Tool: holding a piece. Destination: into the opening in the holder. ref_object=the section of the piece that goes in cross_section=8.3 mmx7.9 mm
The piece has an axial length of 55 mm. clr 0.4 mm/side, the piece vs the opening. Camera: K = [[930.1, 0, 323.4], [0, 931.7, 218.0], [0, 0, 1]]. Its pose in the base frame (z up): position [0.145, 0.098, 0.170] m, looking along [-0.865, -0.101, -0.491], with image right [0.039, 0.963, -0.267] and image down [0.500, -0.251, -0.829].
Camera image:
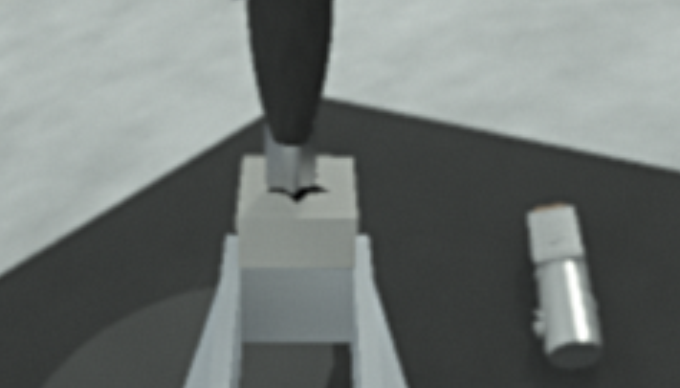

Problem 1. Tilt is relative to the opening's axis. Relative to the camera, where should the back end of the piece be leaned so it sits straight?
Toward the camera
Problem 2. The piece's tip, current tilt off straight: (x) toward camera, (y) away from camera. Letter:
x
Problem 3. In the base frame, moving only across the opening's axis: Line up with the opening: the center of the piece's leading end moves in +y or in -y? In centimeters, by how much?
0.13 cm +y
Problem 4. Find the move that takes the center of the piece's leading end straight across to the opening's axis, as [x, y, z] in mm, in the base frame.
[-1.6, 1.3, -0.3]
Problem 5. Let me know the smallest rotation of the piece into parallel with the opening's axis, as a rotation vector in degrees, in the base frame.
[0, 5, -1]
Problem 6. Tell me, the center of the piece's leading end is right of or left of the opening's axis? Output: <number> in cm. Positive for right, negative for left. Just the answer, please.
-0.13
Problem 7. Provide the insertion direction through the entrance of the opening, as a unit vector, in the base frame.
[-0.06, -0.28, -0.96]
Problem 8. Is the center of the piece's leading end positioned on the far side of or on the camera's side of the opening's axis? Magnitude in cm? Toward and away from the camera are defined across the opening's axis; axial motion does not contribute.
0.16 cm to the camera's side
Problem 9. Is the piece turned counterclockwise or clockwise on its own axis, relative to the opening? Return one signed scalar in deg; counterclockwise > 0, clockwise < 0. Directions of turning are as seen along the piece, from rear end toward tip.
9
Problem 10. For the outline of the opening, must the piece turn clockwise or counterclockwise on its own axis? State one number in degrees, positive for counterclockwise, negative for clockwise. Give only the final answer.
-9
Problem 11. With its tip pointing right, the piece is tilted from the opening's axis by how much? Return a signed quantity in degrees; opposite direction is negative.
0
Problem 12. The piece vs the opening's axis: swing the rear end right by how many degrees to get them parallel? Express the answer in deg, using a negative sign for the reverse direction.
0
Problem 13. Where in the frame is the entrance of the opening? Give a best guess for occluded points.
[297, 186]
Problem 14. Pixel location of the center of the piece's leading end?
[290, 183]
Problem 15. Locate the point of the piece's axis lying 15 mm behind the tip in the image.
[290, 98]
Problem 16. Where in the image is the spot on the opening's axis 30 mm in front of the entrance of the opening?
[298, 16]
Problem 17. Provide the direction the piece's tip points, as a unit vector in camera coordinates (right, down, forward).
[-0.02, 0.88, 0.48]
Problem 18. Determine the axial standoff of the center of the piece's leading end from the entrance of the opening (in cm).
0.15
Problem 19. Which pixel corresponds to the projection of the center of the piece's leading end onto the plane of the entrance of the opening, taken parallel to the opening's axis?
[290, 191]
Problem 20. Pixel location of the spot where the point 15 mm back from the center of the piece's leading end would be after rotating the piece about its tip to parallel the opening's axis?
[289, 101]
